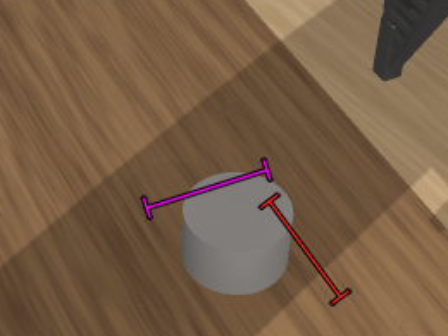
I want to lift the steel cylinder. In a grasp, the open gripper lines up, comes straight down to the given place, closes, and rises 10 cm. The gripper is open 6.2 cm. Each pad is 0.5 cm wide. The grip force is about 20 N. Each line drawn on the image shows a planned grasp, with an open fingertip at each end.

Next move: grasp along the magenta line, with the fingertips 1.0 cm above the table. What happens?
The fingers miss it, and close on air.
